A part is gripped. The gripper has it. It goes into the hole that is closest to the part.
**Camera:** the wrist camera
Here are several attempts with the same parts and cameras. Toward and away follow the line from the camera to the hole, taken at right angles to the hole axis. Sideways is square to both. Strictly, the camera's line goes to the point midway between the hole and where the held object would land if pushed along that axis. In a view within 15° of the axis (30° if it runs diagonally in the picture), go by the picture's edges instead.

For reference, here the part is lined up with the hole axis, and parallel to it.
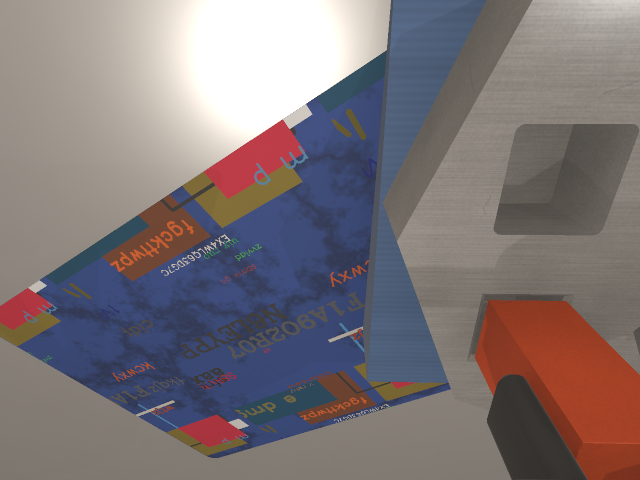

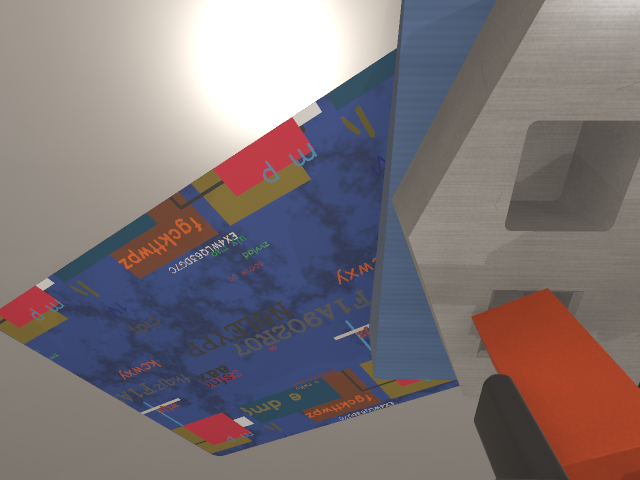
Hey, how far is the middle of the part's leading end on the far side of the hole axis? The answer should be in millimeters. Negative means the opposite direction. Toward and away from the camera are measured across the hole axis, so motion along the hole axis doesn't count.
-2.9
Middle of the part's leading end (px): (518, 328)
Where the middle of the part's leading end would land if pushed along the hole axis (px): (516, 325)

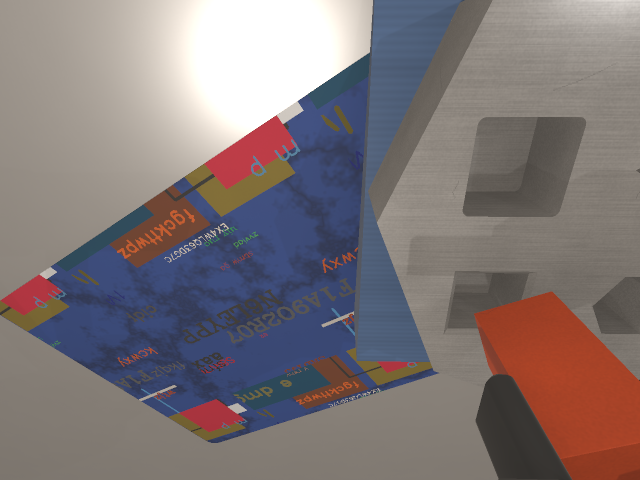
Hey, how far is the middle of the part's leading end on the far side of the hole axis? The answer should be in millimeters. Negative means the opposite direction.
3.0
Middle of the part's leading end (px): (518, 330)
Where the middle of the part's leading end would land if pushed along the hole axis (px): (500, 305)

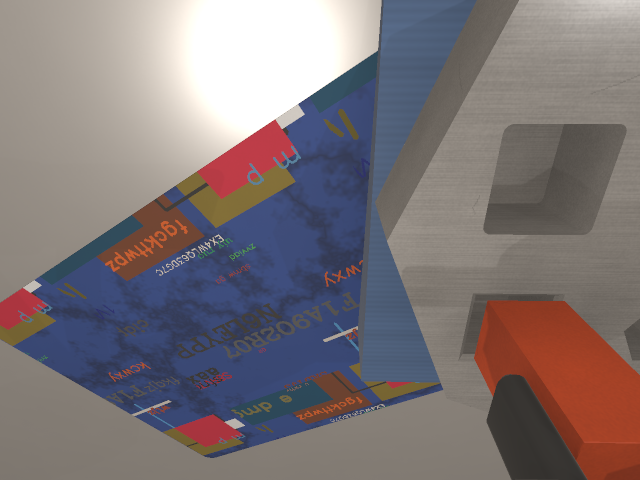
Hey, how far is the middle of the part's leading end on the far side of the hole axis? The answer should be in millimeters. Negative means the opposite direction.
1.9
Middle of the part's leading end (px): (516, 330)
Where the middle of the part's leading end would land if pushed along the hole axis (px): (516, 330)

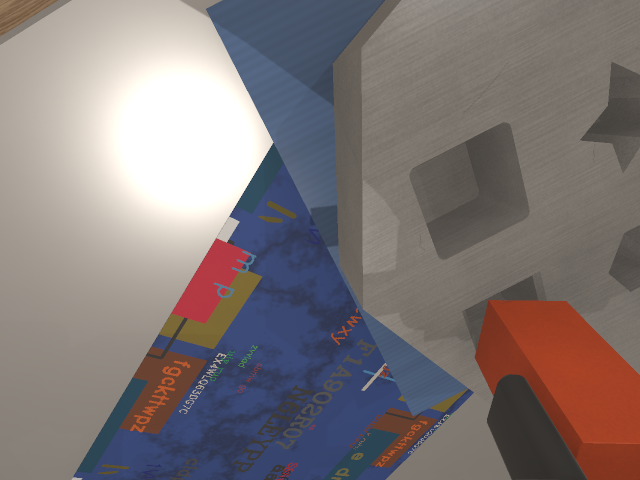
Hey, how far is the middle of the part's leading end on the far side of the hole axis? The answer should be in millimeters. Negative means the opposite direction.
0.3
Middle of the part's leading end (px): (517, 330)
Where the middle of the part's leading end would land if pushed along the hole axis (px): (510, 324)

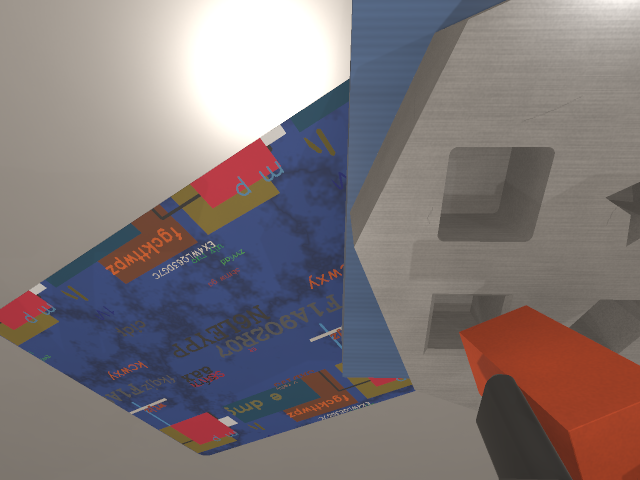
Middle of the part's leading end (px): (502, 349)
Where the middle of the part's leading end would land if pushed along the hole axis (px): (487, 325)

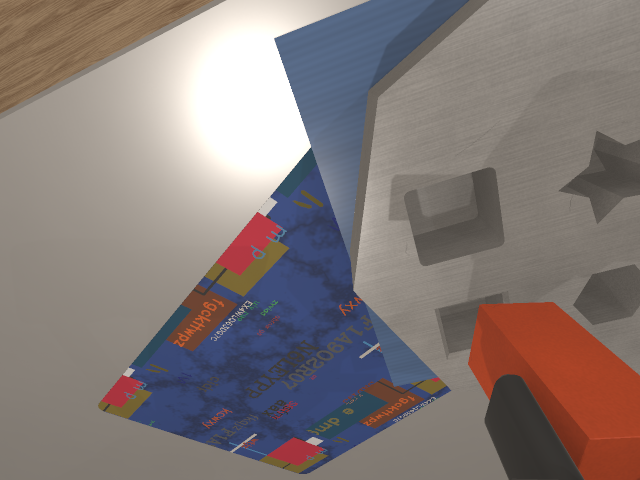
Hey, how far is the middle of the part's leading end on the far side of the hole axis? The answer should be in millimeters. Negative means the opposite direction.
-15.2
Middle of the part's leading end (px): (508, 333)
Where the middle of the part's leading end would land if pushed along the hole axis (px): (483, 294)

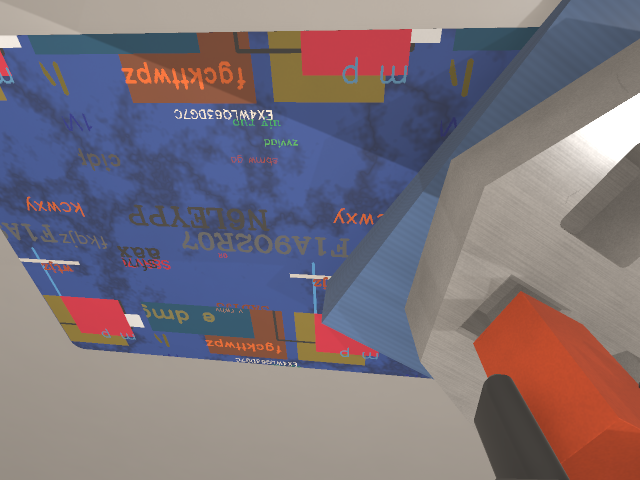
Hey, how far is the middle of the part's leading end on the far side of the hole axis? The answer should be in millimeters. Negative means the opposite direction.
-1.8
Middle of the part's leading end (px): (526, 333)
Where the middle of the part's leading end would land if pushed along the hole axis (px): (513, 316)
